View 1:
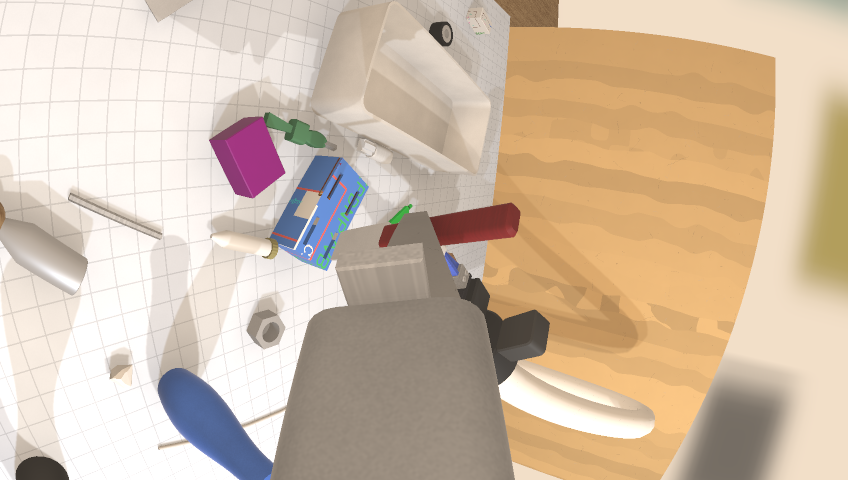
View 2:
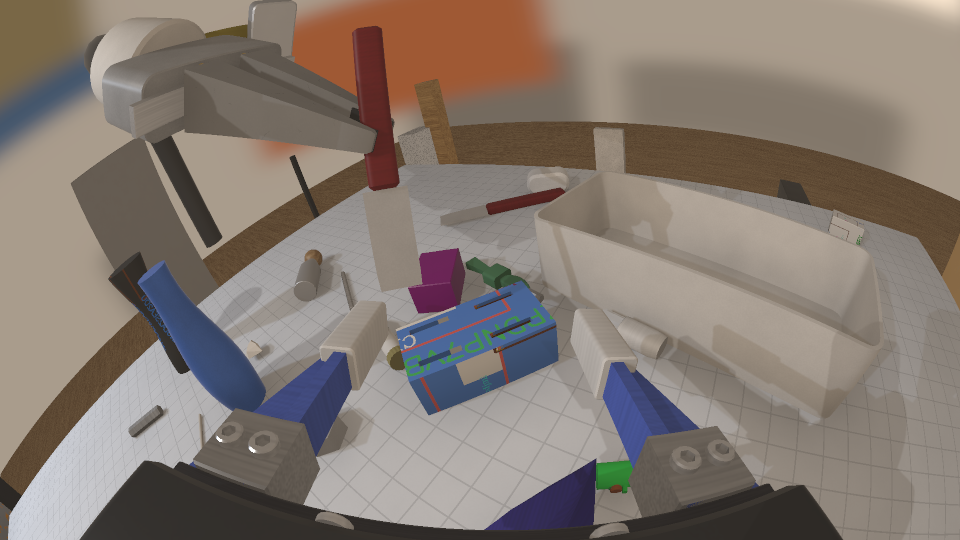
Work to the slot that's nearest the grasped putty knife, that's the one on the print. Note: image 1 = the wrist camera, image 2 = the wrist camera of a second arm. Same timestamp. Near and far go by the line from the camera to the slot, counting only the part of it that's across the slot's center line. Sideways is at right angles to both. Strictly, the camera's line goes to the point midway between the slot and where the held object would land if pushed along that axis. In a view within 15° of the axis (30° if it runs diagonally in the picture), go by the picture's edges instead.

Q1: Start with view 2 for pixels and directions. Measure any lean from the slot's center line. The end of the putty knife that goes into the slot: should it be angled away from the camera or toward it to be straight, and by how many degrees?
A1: Away from the camera, 18°
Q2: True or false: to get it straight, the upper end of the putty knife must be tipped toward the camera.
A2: True
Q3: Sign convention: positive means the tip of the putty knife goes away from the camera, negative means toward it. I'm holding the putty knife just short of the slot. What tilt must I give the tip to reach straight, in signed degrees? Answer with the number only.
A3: 18
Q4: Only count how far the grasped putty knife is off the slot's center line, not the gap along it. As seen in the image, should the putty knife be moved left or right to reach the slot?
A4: Right
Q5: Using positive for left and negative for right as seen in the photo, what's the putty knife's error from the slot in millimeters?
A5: +6 mm
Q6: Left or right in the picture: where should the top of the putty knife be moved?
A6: Left
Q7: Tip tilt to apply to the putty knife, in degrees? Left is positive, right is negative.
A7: -11°
